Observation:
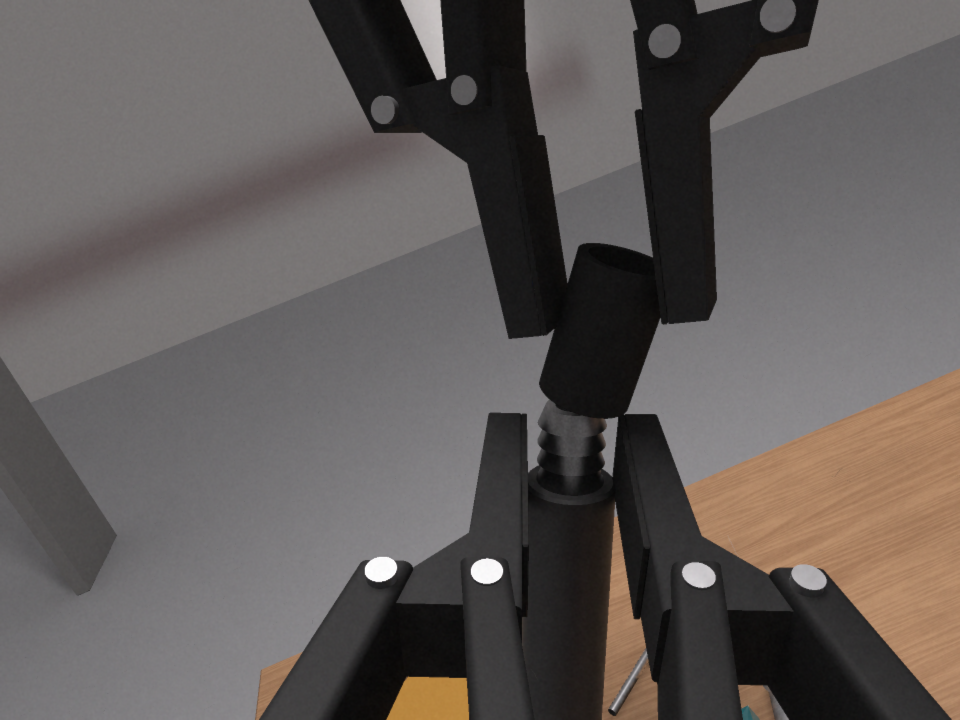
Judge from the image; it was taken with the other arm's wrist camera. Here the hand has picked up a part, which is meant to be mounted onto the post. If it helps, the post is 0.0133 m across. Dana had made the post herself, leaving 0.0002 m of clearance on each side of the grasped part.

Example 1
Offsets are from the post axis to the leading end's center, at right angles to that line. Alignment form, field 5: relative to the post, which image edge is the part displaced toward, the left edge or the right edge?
Right edge
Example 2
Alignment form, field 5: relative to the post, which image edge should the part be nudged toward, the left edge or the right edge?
Left edge
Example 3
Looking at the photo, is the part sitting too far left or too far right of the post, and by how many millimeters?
Too far right, 2 mm
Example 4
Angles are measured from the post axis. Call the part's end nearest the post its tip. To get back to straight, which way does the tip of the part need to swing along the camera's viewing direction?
Toward the camera
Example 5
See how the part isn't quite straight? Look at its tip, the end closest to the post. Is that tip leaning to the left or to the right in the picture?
Left
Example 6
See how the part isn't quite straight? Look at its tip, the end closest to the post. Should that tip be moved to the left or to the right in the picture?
Right
